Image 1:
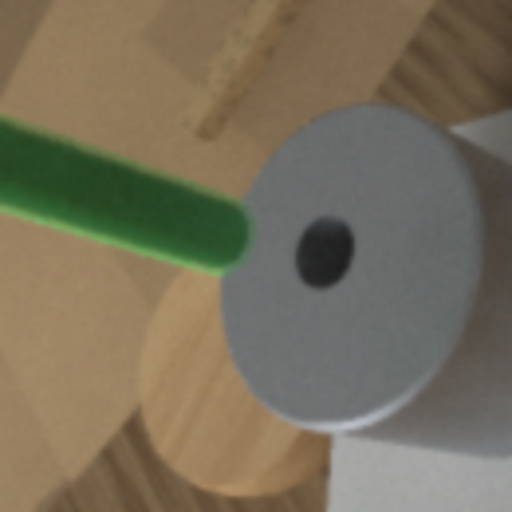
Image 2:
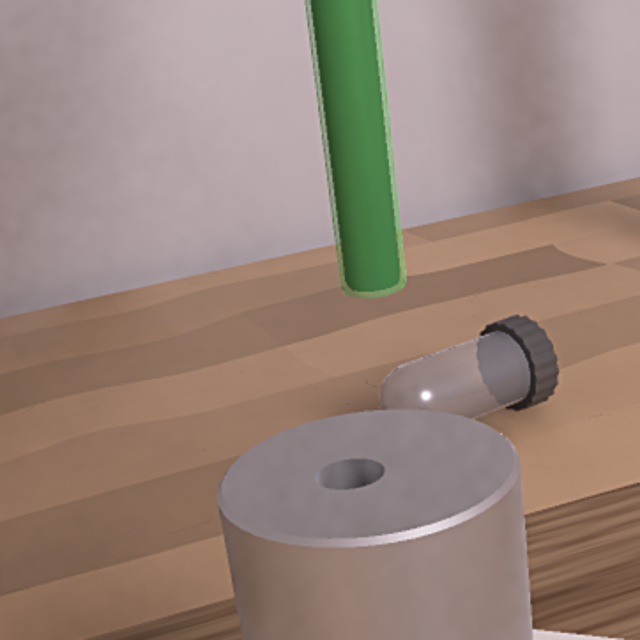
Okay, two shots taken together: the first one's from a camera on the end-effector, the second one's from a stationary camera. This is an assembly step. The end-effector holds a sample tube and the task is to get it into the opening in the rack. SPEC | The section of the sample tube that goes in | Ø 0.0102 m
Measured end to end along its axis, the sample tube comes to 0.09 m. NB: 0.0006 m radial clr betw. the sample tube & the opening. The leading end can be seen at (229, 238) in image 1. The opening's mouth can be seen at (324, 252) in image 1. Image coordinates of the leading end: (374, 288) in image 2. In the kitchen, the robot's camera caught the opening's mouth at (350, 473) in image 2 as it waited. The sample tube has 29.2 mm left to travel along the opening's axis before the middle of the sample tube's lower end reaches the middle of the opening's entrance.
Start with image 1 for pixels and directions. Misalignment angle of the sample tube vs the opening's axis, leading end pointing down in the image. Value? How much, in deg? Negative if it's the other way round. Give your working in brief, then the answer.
Leading end at (229, 238)
30 mm back along its center line: (58, 181)
If it were straight, that would be at (58, 181)
The difference has a component of 0.0 px up in the image
At about 8.83 px/mm, that's 0.0 / 8.83 = 0.0 mm
Its tail end leans asin(0.0 / 30) = 0° that way
=> 0

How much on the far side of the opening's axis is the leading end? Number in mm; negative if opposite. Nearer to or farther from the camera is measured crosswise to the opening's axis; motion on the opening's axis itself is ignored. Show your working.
Image 1: leading end at (229, 238), opening at (324, 252)
Image 2: leading end at (374, 288), opening at (350, 473)
Let g be the gap along the axis, d the offset away from image 1's camera, and s the offset downward in image 1
s ≈ 2.4 mm
In image 1 it looks 12.4 mm out along the axis: 0.63 g + 0.78 d - 0.01 s = 12.4
In image 2 it looks 27.8 mm out along the axis: 0.91 g - 0.28 d - 0.32 s = 27.8
Solving: g = 29.1 mm, d = -7.6 mm
=> -7.6

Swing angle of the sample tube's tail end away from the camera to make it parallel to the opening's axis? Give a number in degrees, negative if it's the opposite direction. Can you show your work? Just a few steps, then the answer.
Leading end at (229, 238)
30 mm back along its center line: (58, 181)
If it were straight, that would be at (58, 181)
The difference has a component of 0.0 px away from the camera
At about 5.31 px/mm, that's 0.0 / 5.31 = 0.0 mm
Its tail end leans asin(0.0 / 30) = 0° that way
=> 0

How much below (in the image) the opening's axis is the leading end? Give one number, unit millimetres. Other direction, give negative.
2.4
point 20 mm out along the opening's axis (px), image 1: (240, 222)
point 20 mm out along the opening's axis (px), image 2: (334, 357)
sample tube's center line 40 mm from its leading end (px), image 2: (343, 20)
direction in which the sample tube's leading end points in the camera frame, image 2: [0.10, 0.91, 0.39]
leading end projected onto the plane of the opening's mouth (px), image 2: (393, 459)
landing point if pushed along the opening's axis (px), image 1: (356, 280)
